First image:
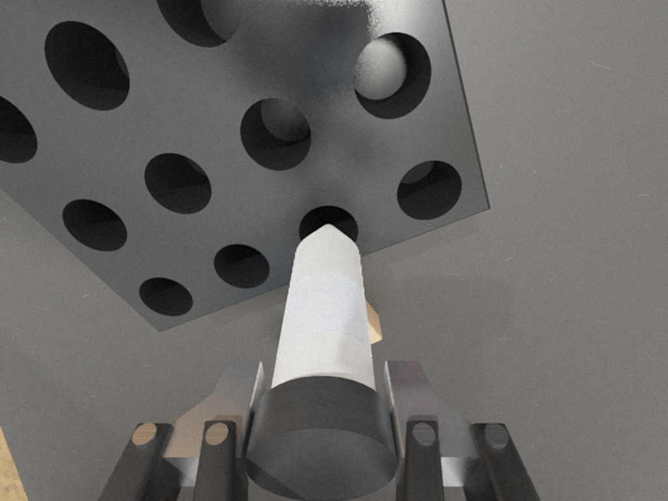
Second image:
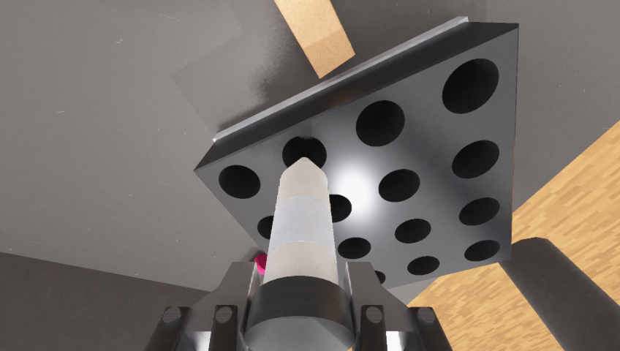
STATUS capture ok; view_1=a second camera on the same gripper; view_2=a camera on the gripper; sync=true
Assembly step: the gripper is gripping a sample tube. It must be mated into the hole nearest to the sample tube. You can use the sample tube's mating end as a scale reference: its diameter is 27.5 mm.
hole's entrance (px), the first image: (328, 232)
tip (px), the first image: (328, 230)
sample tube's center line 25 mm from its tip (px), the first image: (327, 259)
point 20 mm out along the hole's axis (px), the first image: (327, 255)
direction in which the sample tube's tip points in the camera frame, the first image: [0.00, -0.54, 0.84]
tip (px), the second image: (304, 161)
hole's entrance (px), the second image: (304, 156)
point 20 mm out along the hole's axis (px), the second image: (303, 172)
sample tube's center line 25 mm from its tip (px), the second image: (303, 183)
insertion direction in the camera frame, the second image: [0.00, -0.57, 0.82]
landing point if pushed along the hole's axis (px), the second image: (304, 159)
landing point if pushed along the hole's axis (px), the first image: (328, 227)
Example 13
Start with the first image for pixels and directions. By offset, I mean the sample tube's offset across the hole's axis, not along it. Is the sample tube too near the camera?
Yes
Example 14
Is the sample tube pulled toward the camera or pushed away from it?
pulled
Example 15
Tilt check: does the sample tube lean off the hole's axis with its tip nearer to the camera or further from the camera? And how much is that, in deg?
1° further
